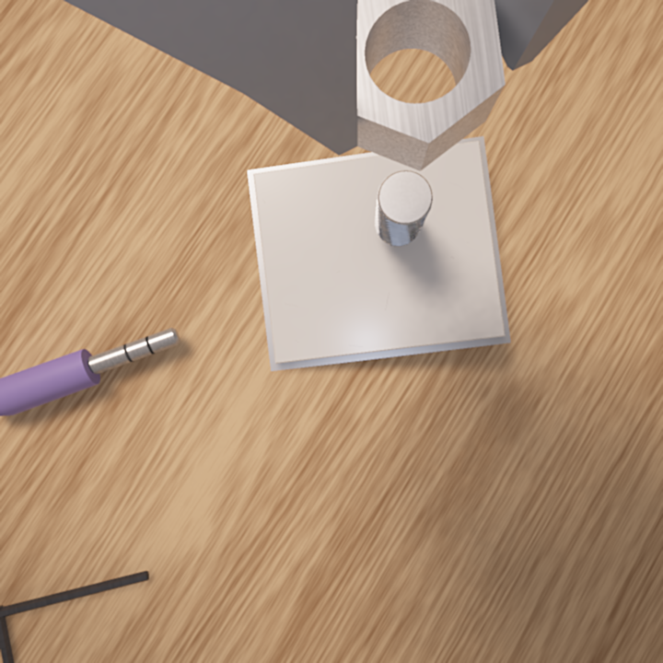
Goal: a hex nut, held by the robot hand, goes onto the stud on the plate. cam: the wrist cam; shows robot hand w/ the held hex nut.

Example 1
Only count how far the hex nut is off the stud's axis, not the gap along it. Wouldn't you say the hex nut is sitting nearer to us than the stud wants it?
No

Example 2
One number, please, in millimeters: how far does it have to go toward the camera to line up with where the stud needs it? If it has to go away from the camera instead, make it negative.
+4 mm

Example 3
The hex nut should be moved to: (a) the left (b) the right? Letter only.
b

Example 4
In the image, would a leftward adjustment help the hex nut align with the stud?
No

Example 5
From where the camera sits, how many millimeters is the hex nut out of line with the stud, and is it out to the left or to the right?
4 mm, to the left
